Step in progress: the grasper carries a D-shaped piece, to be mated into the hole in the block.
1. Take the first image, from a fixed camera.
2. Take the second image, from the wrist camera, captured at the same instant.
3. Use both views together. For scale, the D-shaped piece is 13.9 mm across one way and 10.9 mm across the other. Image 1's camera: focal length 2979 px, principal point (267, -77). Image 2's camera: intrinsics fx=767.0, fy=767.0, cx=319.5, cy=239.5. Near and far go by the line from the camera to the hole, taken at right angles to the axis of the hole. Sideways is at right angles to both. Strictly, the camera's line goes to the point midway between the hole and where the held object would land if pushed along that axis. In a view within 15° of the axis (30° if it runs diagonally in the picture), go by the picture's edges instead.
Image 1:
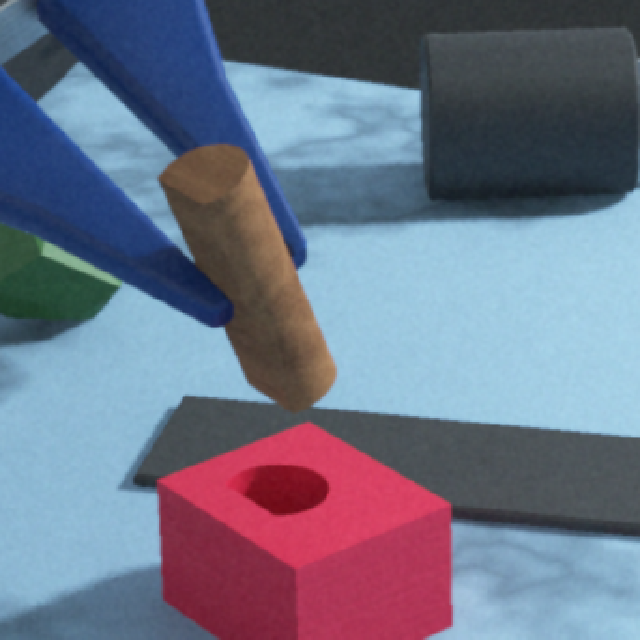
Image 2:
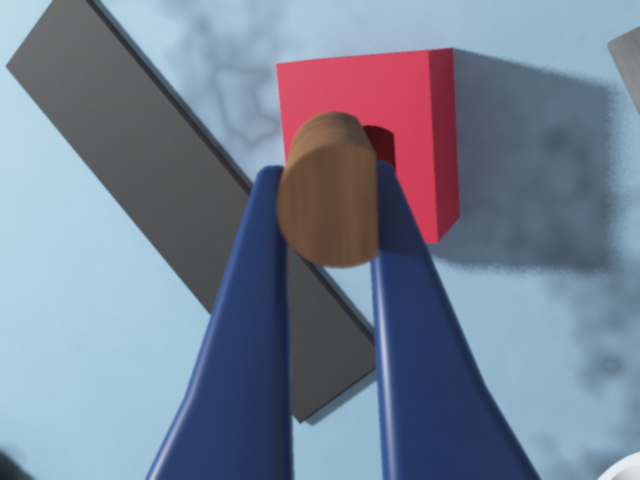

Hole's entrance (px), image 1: (276, 489)
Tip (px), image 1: (291, 383)
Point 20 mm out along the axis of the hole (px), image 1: (272, 368)
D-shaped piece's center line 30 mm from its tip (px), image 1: (223, 225)
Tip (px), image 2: (334, 155)
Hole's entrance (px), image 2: (370, 168)
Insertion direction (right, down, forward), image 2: [0.36, -0.25, 0.90]
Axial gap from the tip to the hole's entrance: 20 mm
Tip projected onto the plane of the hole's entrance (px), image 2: (371, 138)
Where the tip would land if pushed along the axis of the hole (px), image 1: (295, 505)
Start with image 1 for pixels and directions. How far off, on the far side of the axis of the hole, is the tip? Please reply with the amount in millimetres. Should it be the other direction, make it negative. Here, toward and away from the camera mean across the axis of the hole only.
-5
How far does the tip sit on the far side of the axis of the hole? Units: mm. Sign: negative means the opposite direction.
-5
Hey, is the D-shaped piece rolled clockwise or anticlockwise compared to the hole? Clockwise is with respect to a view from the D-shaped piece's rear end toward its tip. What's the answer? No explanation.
Clockwise
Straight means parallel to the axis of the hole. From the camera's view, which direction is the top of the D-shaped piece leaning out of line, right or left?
Left
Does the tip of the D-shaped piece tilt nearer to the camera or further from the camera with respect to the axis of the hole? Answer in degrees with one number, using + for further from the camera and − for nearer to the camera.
12.6
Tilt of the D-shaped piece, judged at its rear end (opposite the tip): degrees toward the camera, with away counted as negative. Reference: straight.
12.6°
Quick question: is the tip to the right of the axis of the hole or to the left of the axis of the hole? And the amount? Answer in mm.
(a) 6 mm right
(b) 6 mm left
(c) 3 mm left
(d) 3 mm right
d
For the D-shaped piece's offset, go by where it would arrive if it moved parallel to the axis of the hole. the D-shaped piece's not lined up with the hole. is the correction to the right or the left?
to the left
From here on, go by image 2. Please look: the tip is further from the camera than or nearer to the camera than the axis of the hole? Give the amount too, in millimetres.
Nearer, 3 mm
